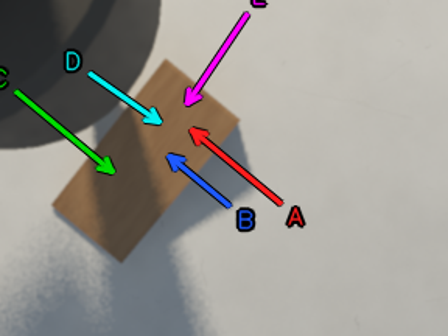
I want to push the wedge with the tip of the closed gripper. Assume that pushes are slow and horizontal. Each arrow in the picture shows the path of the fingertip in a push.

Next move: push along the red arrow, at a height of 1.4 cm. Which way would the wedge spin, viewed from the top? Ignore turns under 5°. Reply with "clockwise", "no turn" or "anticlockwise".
anticlockwise
